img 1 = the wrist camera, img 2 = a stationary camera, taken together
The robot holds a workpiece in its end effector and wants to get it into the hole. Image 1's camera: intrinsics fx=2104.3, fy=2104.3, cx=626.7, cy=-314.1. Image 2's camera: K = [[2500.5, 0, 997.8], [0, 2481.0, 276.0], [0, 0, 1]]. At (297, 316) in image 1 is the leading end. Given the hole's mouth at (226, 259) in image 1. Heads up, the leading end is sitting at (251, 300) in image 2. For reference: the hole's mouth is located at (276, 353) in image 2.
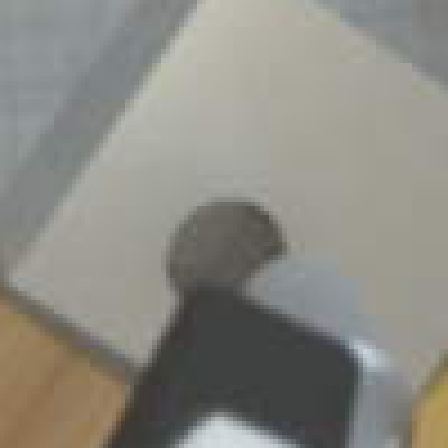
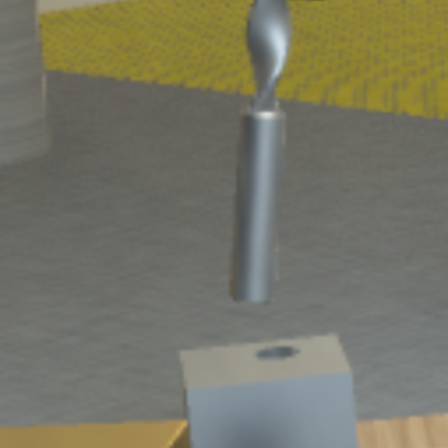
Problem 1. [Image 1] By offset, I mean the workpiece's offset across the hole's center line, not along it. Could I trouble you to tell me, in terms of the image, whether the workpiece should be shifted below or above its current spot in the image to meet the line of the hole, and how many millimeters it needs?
Above, 3 mm
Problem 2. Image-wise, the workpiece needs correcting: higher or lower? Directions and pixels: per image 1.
Higher
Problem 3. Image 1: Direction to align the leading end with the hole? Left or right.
Left
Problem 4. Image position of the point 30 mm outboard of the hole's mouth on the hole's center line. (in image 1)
(282, 327)
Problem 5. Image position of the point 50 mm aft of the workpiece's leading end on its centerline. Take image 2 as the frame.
(264, 106)
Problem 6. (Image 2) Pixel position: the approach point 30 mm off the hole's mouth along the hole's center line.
(266, 239)
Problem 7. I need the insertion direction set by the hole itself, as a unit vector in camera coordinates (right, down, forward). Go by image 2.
[0.01, 0.97, 0.26]
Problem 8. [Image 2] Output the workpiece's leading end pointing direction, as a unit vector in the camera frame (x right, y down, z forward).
[-0.12, 0.98, 0.19]
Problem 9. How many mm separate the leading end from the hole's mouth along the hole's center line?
14 mm
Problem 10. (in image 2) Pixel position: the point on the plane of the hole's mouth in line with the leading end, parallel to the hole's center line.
(256, 355)
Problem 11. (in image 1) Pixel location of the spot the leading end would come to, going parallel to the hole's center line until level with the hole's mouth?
(270, 285)
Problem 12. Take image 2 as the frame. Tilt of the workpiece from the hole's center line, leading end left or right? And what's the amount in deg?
Left, 8 degrees
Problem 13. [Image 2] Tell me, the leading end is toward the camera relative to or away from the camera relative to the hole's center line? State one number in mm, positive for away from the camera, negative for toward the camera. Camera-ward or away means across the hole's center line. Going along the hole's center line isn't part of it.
0
